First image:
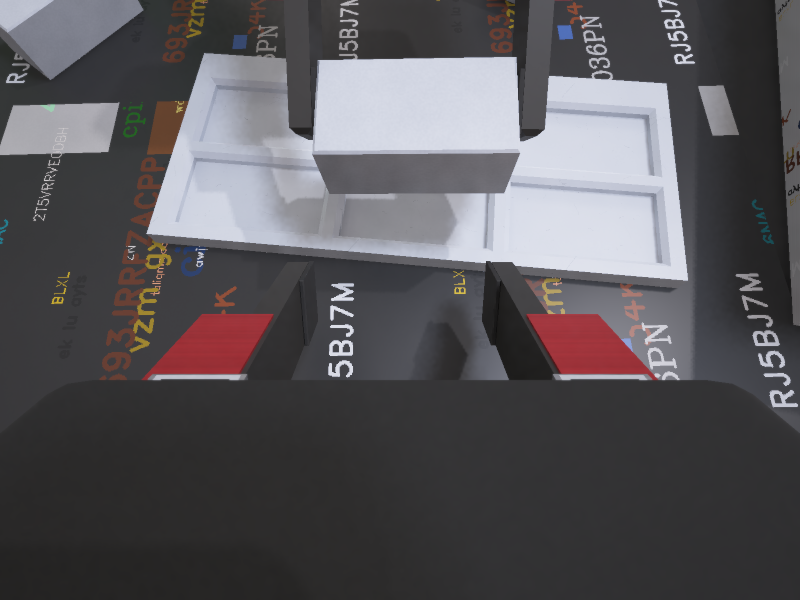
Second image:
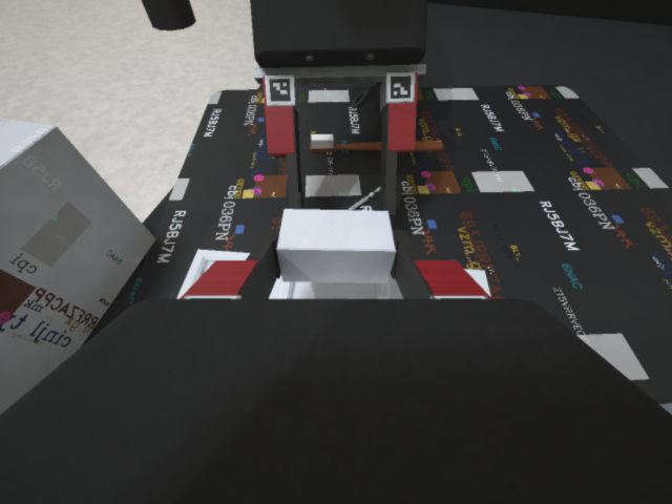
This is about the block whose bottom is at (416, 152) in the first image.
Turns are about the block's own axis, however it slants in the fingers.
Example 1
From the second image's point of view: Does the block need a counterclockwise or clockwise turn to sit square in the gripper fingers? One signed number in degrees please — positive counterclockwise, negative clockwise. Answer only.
0

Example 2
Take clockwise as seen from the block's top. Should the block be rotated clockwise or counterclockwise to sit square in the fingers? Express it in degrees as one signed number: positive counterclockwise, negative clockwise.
0
